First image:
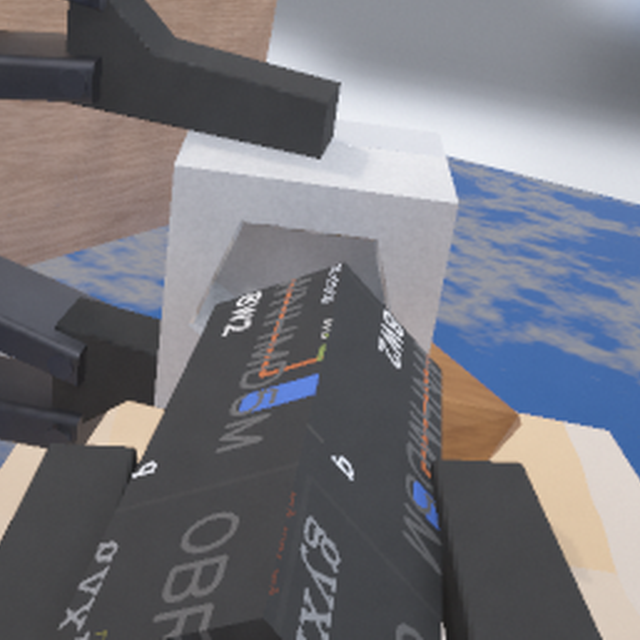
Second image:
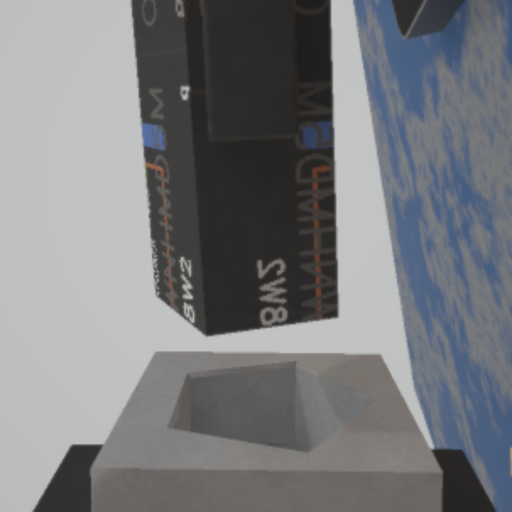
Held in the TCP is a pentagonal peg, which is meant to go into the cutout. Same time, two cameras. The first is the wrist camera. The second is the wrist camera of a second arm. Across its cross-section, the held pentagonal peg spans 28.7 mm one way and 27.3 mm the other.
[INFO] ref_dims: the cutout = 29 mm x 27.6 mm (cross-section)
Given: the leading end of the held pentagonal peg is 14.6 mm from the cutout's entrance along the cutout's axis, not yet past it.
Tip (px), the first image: [318, 368]
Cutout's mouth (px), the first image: [297, 311]
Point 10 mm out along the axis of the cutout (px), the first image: [294, 356]
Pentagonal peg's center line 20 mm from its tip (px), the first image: [292, 481]
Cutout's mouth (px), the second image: [267, 398]
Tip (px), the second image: [254, 294]
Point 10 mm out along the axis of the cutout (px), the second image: [268, 331]
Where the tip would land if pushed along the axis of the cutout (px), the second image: [253, 389]
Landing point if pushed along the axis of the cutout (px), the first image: [321, 301]

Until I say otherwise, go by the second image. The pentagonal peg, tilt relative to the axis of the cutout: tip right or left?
Right

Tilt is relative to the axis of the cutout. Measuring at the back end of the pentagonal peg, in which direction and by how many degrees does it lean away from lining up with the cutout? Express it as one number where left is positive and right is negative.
+3°

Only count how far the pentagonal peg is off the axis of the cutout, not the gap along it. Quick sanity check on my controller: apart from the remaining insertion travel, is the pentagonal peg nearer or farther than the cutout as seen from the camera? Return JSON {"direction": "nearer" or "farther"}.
{"direction": "farther"}

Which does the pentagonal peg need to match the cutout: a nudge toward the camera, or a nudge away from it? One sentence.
It needs a nudge toward the camera.

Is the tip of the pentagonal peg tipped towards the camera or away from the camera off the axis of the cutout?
Away

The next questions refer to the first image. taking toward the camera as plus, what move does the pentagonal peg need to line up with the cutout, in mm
-1.9 mm

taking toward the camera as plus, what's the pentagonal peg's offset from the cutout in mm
+1.9 mm
